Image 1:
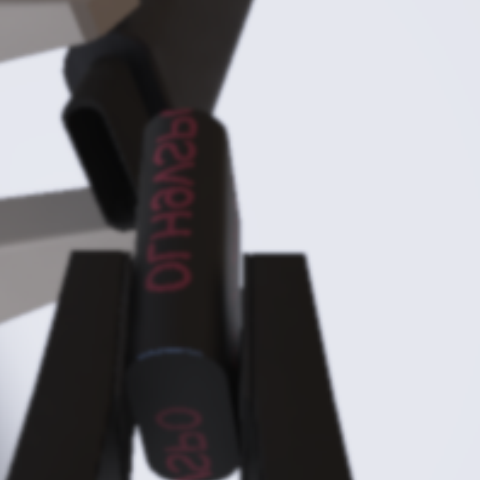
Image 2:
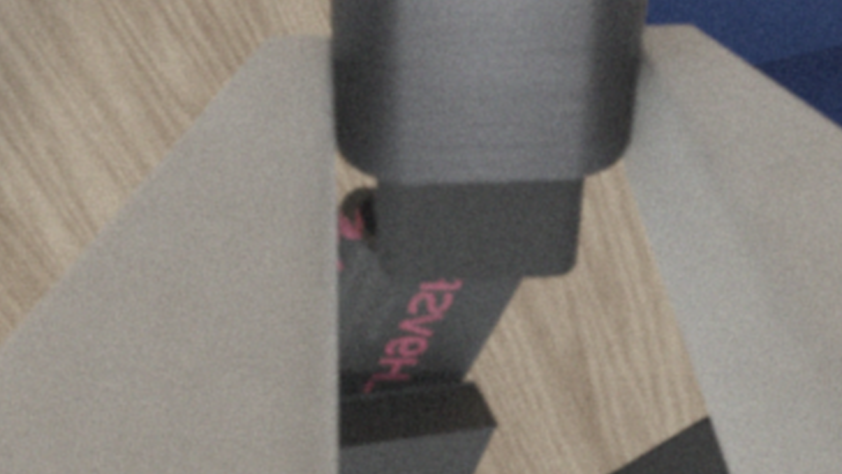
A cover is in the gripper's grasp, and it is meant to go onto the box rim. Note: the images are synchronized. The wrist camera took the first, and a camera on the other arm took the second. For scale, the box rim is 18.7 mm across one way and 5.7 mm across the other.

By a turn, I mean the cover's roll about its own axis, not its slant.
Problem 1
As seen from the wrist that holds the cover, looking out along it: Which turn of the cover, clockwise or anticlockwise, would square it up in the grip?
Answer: clockwise
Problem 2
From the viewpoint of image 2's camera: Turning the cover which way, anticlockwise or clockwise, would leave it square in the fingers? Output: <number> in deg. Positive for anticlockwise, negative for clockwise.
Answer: +7
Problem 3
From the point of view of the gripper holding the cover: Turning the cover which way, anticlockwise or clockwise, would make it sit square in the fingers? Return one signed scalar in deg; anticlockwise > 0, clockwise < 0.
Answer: -7
